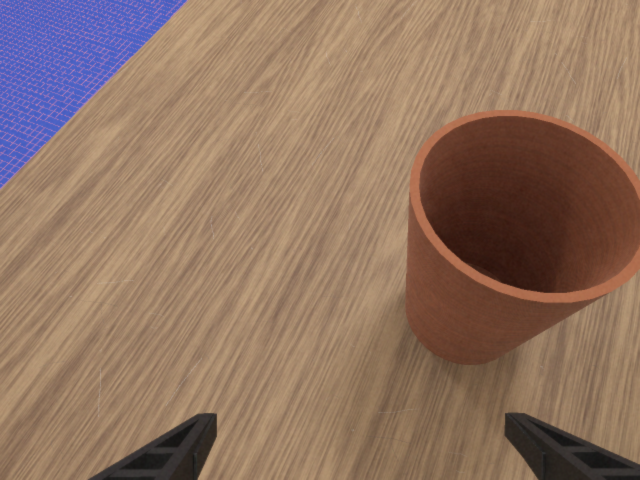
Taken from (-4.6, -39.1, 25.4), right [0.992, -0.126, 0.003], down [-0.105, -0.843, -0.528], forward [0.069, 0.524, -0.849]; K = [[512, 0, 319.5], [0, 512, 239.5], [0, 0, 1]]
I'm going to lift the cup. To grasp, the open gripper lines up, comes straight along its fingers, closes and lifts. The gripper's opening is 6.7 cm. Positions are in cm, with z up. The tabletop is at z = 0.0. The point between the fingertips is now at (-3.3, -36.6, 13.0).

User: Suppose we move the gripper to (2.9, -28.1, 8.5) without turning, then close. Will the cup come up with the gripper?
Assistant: Yes.
